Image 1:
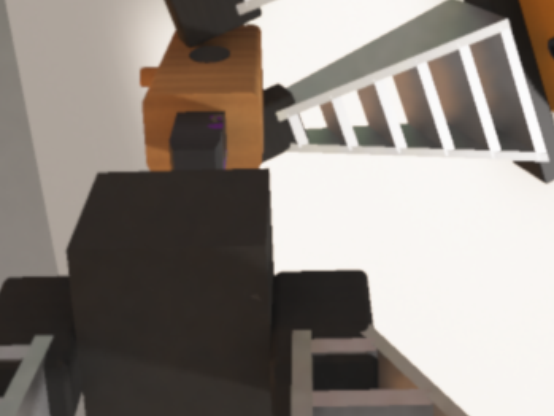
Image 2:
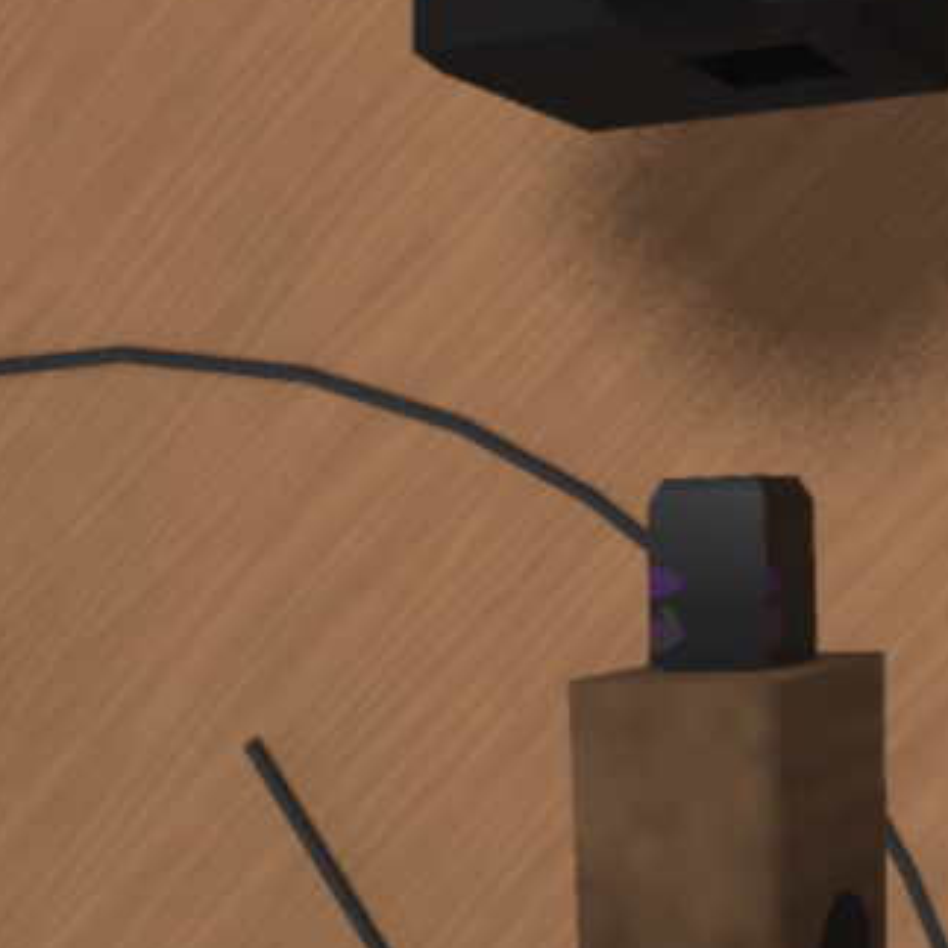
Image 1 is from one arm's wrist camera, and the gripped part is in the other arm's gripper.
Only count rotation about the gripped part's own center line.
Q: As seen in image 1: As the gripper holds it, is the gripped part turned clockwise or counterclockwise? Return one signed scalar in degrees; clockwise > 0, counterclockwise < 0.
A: +17
